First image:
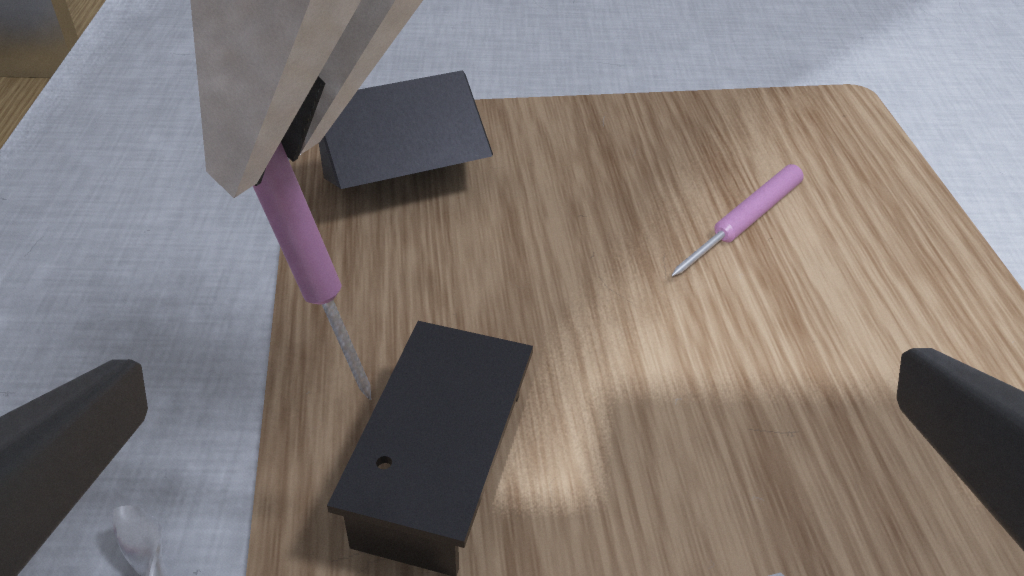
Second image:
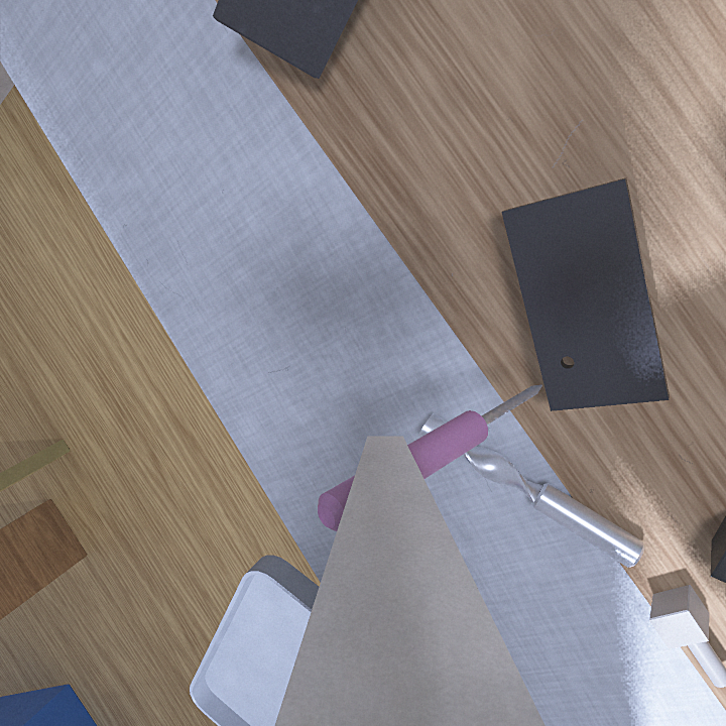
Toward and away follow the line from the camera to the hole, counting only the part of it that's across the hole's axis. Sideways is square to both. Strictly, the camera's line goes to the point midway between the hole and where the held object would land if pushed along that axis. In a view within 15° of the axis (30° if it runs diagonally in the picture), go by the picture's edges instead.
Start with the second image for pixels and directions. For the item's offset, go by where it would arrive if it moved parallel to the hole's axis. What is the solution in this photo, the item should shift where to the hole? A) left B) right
B

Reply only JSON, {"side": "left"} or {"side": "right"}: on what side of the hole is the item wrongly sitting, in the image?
{"side": "left"}

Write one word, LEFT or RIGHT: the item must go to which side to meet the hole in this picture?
RIGHT

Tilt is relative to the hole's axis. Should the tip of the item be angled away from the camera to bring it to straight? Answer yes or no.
yes

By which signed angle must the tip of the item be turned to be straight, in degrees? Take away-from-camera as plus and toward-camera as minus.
+7.2°

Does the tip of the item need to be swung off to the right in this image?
No.

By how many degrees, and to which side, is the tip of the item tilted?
16.3° to the right

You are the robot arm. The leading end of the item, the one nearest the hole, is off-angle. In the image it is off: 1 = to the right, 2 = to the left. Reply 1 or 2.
1
